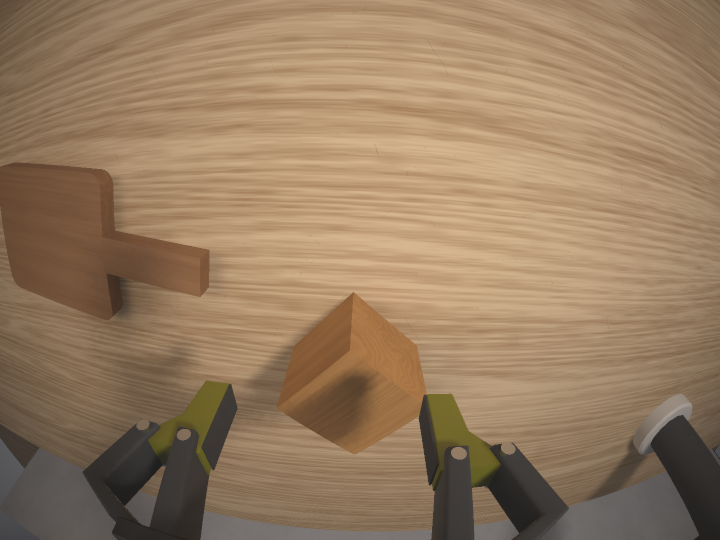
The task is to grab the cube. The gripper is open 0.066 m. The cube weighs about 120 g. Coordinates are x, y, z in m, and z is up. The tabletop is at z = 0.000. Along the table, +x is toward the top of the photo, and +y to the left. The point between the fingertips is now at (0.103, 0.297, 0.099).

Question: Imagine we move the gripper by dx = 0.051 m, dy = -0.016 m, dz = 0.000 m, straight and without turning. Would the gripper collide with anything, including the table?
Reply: No.
